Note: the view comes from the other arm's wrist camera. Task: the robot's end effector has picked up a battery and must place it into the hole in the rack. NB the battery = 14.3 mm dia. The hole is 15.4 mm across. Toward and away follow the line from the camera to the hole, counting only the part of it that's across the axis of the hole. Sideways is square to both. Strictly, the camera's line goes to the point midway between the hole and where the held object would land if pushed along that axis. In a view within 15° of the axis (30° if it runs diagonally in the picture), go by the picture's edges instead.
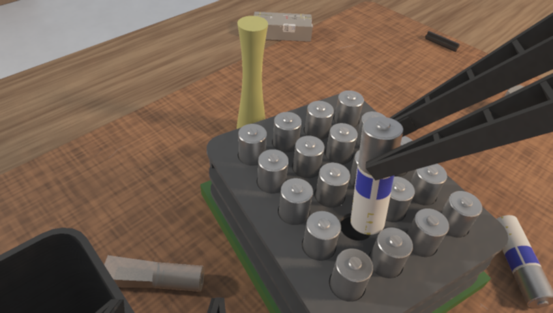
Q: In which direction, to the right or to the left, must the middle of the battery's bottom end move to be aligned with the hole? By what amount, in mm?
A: 4.1 mm left

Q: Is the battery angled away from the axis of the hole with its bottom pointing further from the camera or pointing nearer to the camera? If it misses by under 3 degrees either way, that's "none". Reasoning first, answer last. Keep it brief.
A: Bottom at x=367, y=222
50 mm back along its center line: x=382, y=126
If it were straight, that would be at x=397, y=139
The difference has a component of 8.7 px further from the camera
At about 1.85 px/mm, that's 8.7 / 1.85 = 4.7 mm
Its upper end leans asin(4.7 / 50) = 5° that way, so its bottom points nearer to the camera
Final answer: Nearer

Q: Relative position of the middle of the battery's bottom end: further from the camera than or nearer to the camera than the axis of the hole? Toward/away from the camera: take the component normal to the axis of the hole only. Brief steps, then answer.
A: Bottom at x=367, y=222, hole at x=356, y=226
Gap along the axis ≈ 11.9 mm
Pushed straight in, it lands at x=361, y=237
Its miss has a component of 8.3 px nearer to the camera
Scale that way ≈ 1.77 px/mm
Offset = 8.3 / 1.77 = 4.7 mm
Final answer: Nearer

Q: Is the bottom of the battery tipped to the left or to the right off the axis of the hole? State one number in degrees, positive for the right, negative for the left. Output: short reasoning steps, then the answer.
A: Bottom at x=367, y=222
50 mm back along its center line: x=382, y=126
If it were straight, that would be at x=397, y=139
The difference has a component of 18.1 px to the left
At about 2.93 px/mm, that's 18.1 / 2.93 = 6.2 mm
Its upper end leans asin(6.2 / 50) = 7° that way, so its bottom points to the right
Final answer: 7

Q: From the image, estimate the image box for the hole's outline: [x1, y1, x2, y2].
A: [339, 212, 372, 240]

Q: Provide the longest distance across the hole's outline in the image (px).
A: 34

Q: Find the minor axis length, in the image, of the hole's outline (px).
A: 27

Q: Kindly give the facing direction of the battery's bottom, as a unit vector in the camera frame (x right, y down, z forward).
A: [0.03, 0.78, 0.62]

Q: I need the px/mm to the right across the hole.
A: 2.2

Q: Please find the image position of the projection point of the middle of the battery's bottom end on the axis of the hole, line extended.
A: x=361, y=211
